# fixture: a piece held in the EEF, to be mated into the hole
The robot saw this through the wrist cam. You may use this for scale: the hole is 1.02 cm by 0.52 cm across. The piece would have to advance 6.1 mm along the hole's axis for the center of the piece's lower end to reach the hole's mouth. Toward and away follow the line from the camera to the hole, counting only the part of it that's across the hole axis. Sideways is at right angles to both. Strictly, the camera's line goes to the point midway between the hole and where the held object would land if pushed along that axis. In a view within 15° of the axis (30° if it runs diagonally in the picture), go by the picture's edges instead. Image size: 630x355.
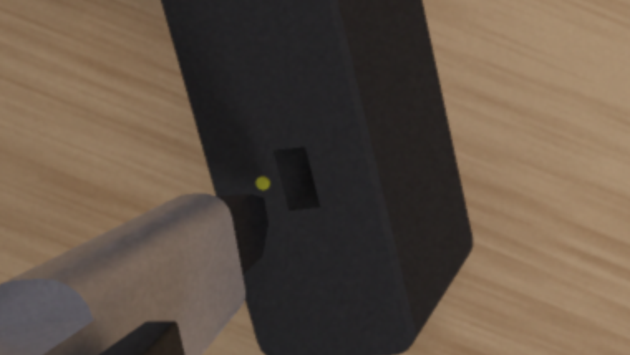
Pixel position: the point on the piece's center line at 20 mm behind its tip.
[182, 274]

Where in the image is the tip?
[260, 211]

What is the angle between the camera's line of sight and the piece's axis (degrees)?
34

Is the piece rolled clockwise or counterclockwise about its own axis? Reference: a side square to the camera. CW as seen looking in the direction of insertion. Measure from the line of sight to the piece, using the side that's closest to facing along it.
clockwise

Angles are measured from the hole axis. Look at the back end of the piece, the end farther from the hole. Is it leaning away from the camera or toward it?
Toward it

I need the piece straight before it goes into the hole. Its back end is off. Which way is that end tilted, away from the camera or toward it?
Toward the camera.

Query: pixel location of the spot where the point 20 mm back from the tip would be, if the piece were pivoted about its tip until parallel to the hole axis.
[175, 282]

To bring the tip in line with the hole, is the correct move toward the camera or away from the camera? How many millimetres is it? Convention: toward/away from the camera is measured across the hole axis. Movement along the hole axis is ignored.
4 mm toward

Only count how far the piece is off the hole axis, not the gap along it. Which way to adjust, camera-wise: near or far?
Near.

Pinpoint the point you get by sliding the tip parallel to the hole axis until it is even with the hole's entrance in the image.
[281, 193]

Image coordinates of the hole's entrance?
[297, 179]

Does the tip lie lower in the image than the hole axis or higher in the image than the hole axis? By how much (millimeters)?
0 mm

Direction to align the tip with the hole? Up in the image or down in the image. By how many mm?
0 mm

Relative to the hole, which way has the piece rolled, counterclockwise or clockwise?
clockwise

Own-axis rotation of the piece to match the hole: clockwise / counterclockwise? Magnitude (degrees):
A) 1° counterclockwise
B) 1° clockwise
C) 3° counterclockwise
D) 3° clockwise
C

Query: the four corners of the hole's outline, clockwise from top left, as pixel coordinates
[272, 150], [305, 146], [320, 207], [288, 210]

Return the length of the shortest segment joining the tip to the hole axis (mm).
4
